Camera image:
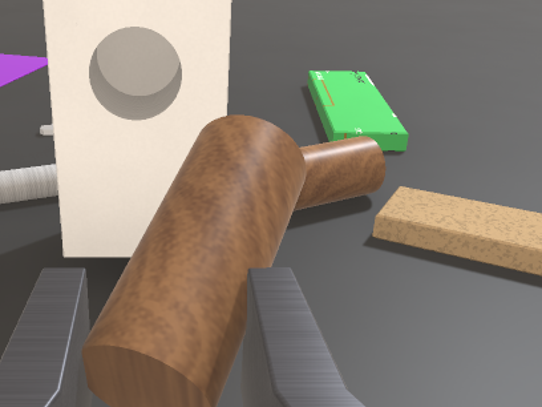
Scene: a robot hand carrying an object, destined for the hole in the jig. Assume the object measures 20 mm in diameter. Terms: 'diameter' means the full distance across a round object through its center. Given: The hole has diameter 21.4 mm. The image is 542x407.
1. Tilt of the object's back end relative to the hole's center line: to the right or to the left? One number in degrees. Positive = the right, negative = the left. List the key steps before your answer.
Tip at (249, 162)
30 mm back along its center line: (187, 293)
If it were straight, that would be at (272, 240)
The difference has a component of 78.2 px to the left
At about 7.04 px/mm, that's 78.2 / 7.04 = 11.1 mm
Its back end leans asin(11.1 / 30) = 22° that way, so its tip points to the right
Answer: -22

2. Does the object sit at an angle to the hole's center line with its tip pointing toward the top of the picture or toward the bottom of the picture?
up

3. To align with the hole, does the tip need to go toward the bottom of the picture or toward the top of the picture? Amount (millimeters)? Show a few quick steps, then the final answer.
Tip at (249, 162), hole at (135, 74)
Gap along the axis ≈ 47.5 mm
Pushed straight in, it lands at (228, 89)
Its miss has a component of 14.2 px toward the bottom of the picture
Scale that way ≈ 4.34 px/mm
Offset = 14.2 / 4.34 = 3.3 mm
Answer: up, 3.3 mm
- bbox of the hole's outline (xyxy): [89, 27, 181, 119]
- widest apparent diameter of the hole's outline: 94 px
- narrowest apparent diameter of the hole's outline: 92 px
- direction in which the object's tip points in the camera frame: [0.37, -0.73, 0.57]
